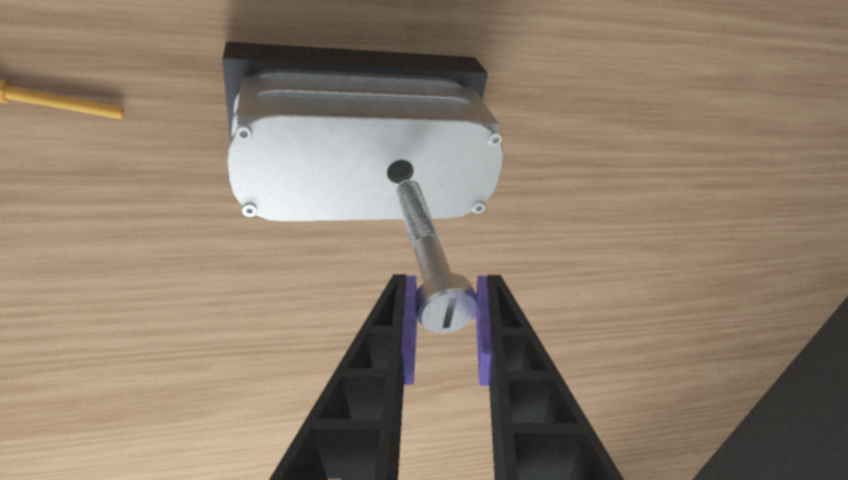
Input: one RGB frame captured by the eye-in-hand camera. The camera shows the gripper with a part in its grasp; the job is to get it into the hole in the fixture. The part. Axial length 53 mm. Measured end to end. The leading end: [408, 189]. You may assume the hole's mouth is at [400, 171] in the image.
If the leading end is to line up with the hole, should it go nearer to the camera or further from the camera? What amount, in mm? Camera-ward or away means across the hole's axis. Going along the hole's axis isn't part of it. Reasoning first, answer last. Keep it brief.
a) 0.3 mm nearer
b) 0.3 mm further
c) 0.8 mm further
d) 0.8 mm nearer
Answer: Leading end at [408, 189], hole at [400, 171]
Gap along the axis ≈ 9.9 mm
Pushed straight in, it lands at [402, 173]
Its miss has a component of 2.0 px further from the camera
Scale that way ≈ 2.57 px/mm
Offset = 2.0 / 2.57 = 0.8 mm
So: d
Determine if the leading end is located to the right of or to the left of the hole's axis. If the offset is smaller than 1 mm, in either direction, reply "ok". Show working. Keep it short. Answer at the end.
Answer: Leading end at [408, 189], hole at [400, 171]
Gap along the axis ≈ 9.9 mm
Pushed straight in, it lands at [402, 173]
Its miss has a component of 1.6 px to the right
Scale that way ≈ 3.04 px/mm
Offset = 1.6 / 3.04 = 0.5 mm
So: ok
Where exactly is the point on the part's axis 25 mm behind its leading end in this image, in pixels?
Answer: [424, 239]
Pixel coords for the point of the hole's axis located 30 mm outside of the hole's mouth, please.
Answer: [419, 226]
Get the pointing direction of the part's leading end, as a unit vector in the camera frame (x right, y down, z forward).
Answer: [-0.20, -0.62, 0.75]
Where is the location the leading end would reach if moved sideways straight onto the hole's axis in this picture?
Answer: [405, 188]
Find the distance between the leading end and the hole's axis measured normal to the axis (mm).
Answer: 0.9
